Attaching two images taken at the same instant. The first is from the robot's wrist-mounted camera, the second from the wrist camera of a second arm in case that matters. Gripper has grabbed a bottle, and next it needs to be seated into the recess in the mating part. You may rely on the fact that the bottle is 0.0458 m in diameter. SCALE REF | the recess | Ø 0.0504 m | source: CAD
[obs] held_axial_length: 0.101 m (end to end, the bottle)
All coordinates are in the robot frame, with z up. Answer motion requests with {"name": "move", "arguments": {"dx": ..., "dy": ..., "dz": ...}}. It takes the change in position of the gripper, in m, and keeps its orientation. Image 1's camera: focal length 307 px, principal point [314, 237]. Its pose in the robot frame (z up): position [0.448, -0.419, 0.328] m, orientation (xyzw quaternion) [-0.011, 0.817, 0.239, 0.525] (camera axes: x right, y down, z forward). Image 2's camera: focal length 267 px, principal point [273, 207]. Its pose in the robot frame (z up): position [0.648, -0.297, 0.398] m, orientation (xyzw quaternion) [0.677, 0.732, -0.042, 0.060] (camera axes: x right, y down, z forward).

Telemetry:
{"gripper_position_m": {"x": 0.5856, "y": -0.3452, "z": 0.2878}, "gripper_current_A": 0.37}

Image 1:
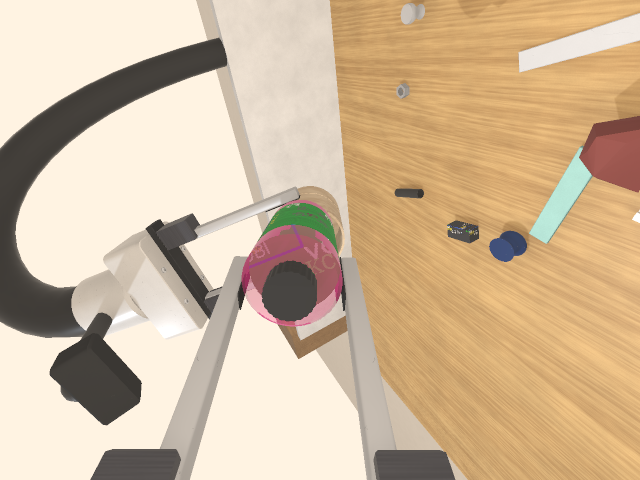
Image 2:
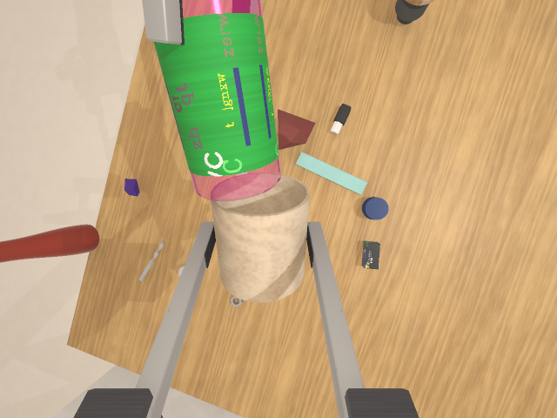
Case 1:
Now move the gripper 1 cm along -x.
{"name": "move", "arguments": {"dx": -0.0100, "dy": 0.0000, "dz": 0.0000}}

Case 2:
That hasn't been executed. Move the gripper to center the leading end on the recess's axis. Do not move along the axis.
{"name": "move", "arguments": {"dx": -0.0012, "dy": 0.0109, "dz": -0.0023}}
